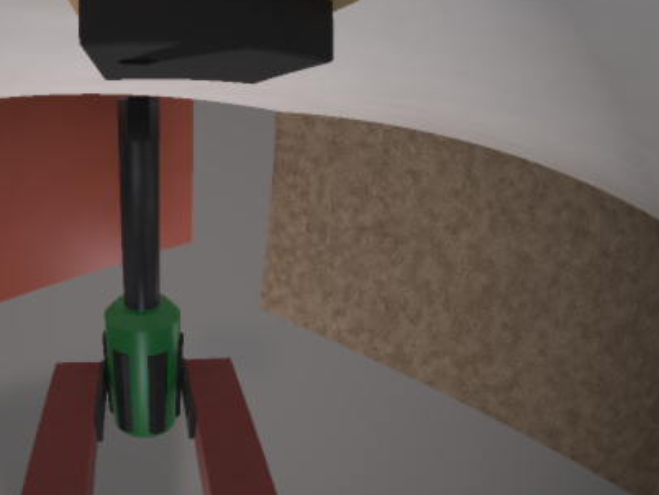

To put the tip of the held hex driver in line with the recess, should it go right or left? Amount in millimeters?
0.0 mm

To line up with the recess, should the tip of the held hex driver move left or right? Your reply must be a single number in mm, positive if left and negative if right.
0.0
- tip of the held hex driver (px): [138, 97]
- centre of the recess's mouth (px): [137, 61]
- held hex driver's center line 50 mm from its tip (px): [141, 299]
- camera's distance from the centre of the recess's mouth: 8.8 cm
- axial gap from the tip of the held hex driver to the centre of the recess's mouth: 8.5 mm
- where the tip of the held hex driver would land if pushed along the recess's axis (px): [137, 61]
